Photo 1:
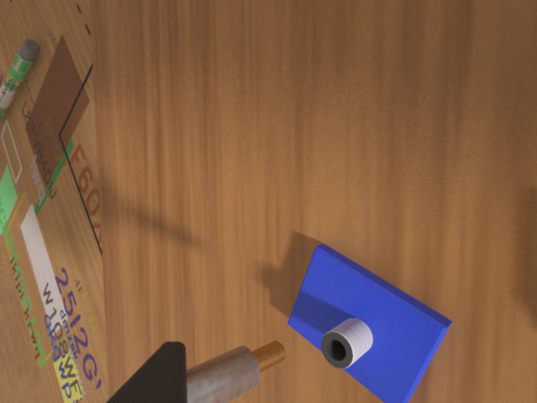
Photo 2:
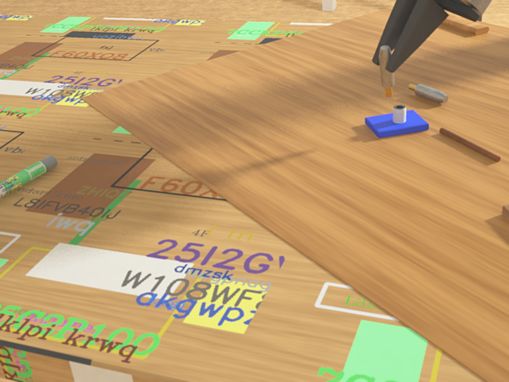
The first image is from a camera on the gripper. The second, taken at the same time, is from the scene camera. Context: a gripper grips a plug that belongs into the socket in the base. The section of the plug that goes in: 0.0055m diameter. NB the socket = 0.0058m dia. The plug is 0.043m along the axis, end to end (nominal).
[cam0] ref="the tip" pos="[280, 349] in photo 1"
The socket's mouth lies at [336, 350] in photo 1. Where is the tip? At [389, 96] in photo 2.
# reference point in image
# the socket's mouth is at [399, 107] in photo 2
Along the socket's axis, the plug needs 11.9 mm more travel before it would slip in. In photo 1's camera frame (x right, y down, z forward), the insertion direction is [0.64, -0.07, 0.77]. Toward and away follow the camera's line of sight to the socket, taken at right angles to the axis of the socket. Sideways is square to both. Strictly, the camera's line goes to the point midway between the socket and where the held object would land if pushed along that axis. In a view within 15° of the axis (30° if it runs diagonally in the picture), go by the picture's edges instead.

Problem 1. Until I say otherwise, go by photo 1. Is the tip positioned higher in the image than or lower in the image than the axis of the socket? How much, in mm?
8.0 mm higher
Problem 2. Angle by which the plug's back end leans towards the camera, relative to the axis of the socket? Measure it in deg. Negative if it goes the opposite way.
-10
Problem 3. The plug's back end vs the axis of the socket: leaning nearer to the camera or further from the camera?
further
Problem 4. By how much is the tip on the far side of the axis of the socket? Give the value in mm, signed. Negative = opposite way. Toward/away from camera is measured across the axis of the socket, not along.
6.5
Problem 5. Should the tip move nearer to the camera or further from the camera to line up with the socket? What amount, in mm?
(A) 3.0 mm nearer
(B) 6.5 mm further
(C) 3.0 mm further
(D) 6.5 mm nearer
D
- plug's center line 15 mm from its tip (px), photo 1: [234, 372]
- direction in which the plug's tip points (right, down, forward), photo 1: [0.77, -0.12, 0.63]
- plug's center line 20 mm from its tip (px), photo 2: [387, 74]
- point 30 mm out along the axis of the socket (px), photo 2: [400, 71]
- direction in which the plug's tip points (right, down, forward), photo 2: [0.19, 0.77, 0.61]
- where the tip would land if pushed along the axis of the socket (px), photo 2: [389, 110]
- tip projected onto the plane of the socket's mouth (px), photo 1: [305, 334]
